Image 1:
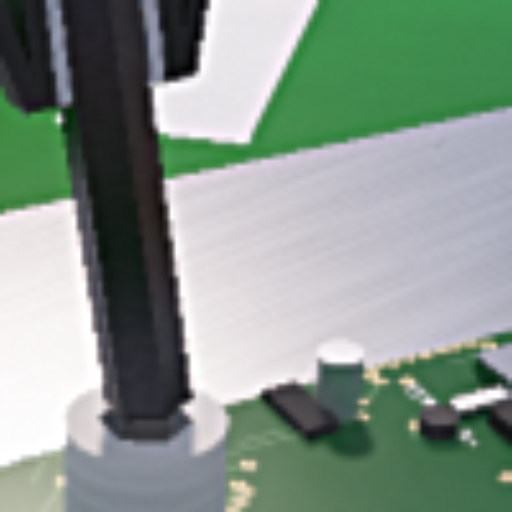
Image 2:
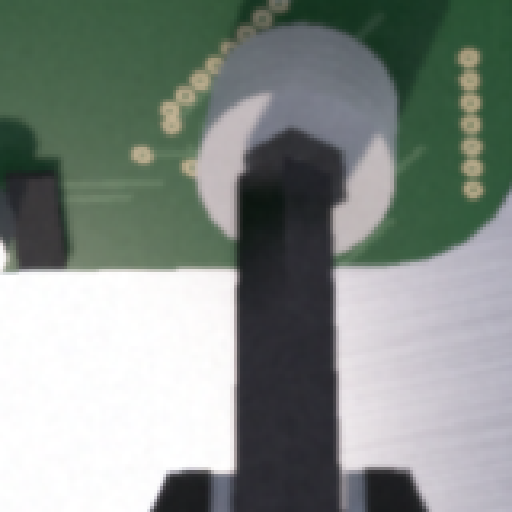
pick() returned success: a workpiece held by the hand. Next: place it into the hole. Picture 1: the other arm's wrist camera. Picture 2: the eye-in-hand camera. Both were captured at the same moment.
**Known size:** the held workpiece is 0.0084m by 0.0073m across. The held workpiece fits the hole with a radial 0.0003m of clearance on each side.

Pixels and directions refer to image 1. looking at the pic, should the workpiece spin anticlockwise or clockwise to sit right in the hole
anticlockwise
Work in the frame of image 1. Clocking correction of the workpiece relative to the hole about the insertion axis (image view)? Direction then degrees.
CCW 4 deg
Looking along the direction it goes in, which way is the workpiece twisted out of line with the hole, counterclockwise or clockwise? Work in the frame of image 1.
It's twisted 4° clockwise out of line.
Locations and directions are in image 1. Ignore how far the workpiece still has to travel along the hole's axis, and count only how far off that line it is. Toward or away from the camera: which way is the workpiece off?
Away from the camera
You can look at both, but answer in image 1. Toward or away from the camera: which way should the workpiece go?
Toward the camera
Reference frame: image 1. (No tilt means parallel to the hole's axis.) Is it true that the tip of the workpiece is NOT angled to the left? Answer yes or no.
yes
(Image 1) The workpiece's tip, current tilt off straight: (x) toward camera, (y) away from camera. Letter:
x
